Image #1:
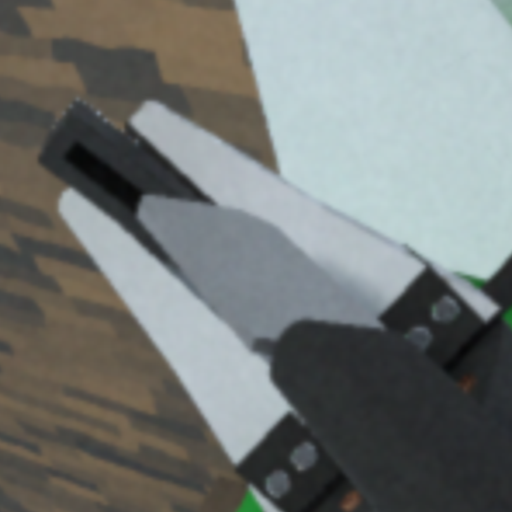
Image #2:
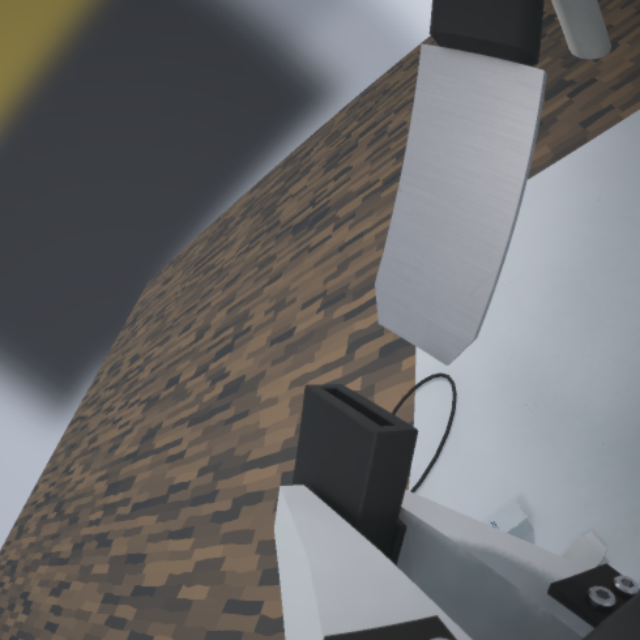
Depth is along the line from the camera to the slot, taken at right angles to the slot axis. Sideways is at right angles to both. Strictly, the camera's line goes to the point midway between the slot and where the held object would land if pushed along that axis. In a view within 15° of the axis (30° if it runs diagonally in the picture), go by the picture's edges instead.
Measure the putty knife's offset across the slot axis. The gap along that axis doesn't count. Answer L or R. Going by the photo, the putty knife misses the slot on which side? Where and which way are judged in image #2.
R
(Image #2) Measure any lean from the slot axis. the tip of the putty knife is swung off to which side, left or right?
left
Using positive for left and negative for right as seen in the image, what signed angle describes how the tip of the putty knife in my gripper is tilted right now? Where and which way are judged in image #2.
12°
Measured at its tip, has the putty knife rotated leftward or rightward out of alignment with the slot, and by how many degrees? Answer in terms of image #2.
Leftward, 12°
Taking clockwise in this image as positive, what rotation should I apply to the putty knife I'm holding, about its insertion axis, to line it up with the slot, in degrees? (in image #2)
+25°
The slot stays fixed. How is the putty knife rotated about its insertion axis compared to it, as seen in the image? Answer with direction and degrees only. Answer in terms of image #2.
counterclockwise 25 degrees
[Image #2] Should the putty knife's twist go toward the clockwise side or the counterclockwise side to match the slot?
clockwise
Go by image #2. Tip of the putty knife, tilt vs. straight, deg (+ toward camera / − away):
-15°
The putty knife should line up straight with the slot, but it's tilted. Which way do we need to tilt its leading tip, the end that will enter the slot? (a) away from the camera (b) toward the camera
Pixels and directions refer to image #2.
b
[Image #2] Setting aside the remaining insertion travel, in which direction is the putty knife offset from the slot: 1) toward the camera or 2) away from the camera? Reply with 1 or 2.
1
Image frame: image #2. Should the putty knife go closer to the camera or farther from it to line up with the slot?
Farther
